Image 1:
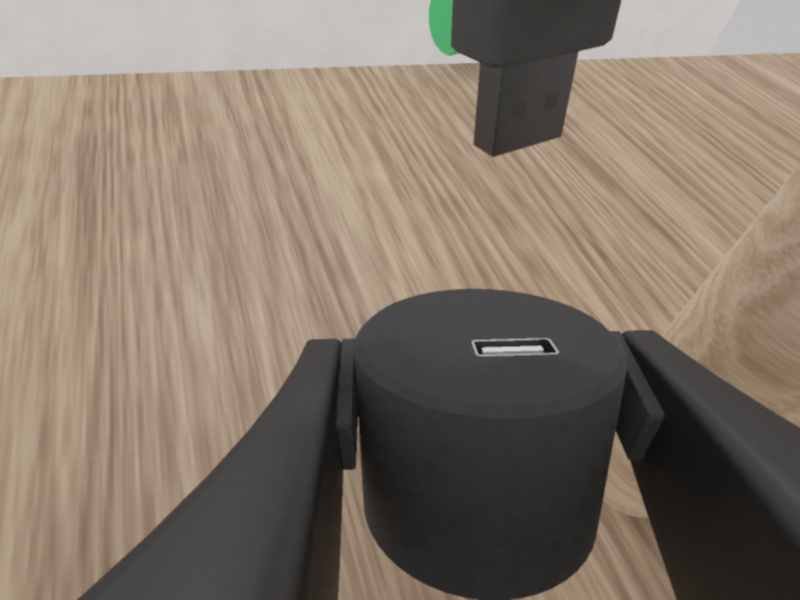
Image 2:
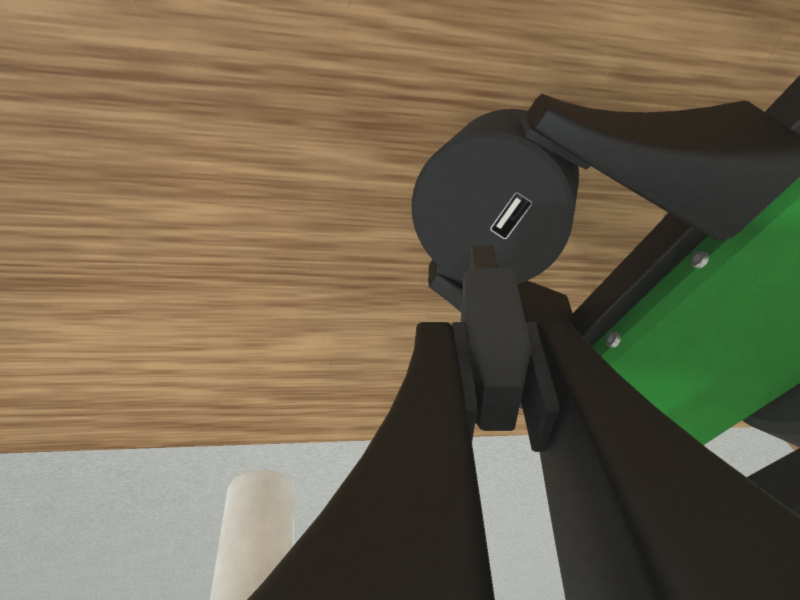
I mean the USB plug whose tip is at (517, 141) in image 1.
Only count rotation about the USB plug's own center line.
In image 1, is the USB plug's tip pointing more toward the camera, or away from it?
away
